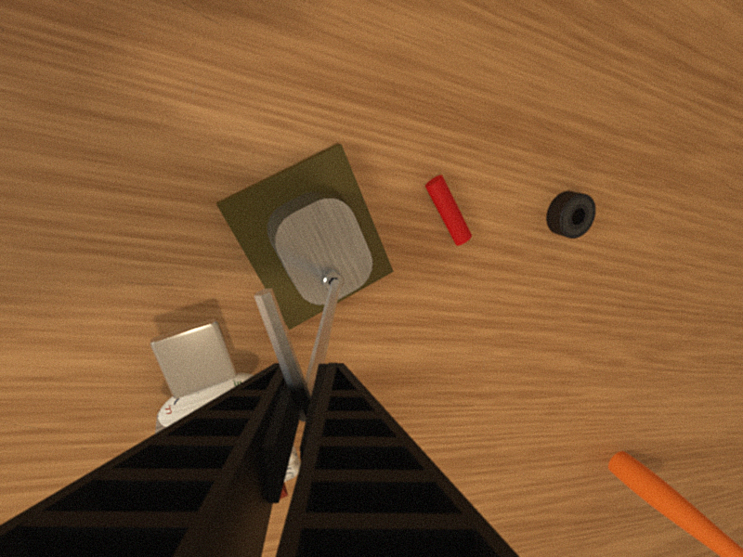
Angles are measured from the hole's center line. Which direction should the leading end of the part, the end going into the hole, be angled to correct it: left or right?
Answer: left
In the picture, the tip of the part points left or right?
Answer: right
